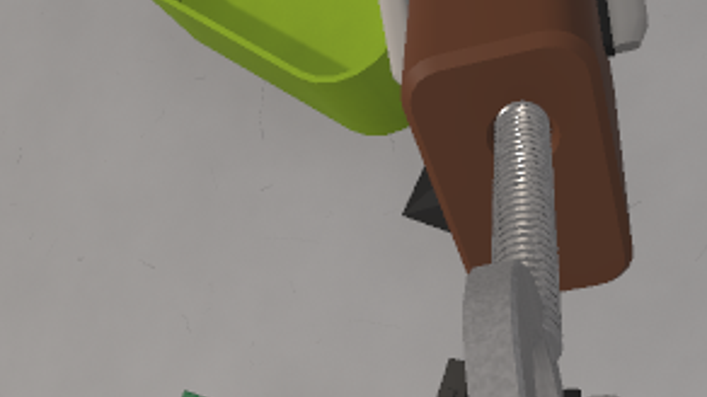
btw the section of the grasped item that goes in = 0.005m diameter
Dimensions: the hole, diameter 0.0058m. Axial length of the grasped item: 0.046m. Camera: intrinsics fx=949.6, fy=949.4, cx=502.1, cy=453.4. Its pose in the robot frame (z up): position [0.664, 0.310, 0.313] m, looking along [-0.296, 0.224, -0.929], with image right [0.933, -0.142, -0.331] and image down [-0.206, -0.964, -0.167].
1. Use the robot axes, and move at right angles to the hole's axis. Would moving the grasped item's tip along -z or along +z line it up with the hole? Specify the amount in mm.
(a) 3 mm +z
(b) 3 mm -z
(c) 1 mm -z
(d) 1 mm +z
b

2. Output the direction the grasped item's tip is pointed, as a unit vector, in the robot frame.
[-0.04, 0.86, -0.51]

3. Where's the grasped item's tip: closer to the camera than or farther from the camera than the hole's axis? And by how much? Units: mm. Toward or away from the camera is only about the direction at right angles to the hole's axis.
4 mm closer

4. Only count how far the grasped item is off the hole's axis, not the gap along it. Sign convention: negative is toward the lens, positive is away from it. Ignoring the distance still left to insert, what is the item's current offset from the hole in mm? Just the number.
-4

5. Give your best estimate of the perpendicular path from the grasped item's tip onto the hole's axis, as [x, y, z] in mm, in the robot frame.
[-1.1, -1.3, -3.2]

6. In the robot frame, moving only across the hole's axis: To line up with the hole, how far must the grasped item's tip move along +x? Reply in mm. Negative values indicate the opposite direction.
-1

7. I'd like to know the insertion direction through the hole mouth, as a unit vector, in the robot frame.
[0.00, 0.92, -0.38]

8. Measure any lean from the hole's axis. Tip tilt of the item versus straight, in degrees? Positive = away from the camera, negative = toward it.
+8°

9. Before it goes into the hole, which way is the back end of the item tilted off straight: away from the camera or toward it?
The back end is tilted 8° toward the camera.
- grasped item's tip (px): [522, 125]
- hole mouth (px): [523, 137]
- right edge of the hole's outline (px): [554, 136]
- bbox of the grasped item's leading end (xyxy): [495, 100, 549, 150]
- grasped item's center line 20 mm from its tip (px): [524, 261]
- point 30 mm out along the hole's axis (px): [529, 390]
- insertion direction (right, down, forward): [0.00, -0.83, 0.56]
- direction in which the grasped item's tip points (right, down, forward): [0.00, -0.74, 0.68]
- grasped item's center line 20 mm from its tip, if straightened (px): [526, 291]
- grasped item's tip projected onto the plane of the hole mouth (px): [521, 103]
